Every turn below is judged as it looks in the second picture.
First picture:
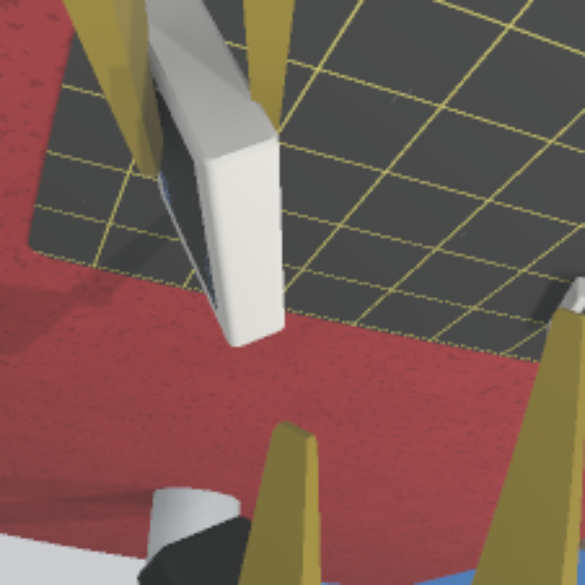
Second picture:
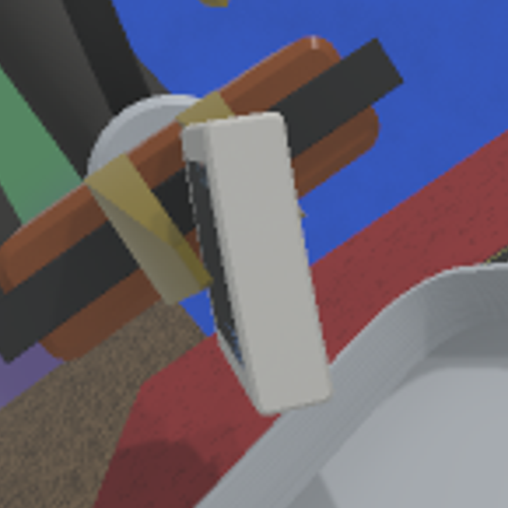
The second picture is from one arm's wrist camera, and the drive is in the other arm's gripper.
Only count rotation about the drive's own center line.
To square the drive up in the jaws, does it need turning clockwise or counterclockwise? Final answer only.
Counterclockwise

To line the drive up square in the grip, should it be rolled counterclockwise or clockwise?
Counterclockwise
